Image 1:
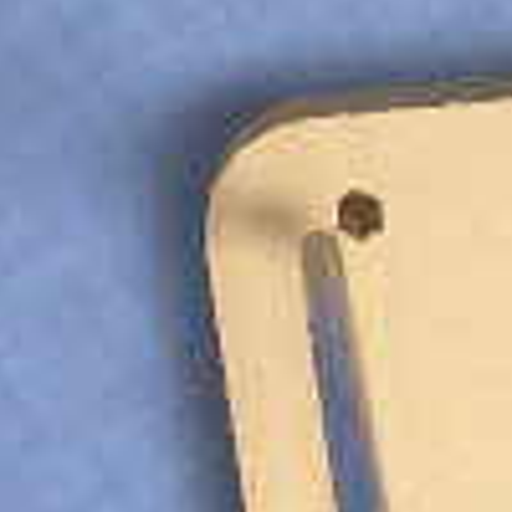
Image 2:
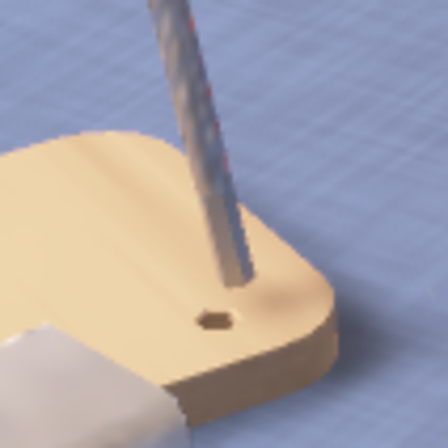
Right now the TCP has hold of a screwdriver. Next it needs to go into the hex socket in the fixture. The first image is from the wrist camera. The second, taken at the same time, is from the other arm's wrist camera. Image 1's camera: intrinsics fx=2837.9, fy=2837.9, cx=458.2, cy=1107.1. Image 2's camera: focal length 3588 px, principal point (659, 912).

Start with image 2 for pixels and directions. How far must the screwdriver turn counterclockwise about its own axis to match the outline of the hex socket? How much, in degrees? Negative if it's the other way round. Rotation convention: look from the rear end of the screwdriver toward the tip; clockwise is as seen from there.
5
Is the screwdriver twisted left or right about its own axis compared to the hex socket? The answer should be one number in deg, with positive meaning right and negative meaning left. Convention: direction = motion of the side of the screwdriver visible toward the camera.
-5
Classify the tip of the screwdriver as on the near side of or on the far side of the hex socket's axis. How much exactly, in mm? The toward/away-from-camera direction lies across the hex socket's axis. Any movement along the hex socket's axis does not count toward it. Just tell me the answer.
2 mm to the far side
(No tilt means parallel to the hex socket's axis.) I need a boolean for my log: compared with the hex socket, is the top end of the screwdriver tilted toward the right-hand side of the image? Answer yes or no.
no
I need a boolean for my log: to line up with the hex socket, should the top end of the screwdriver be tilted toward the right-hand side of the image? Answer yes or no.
yes
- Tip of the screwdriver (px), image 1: (319, 248)
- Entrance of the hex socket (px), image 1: (357, 215)
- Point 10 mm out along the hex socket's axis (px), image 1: (353, 265)
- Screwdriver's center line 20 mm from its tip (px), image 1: (339, 369)
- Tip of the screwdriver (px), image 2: (237, 280)
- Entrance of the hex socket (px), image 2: (218, 319)
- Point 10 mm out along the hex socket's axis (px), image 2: (207, 224)
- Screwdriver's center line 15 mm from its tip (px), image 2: (202, 138)
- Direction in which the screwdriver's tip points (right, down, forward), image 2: [0.14, 0.77, 0.63]
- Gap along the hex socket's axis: 2 mm
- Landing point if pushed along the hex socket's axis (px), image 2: (240, 303)
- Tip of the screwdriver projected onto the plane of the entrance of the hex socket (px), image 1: (320, 236)
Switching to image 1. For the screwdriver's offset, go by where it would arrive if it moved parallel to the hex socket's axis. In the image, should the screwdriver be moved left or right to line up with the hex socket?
Right
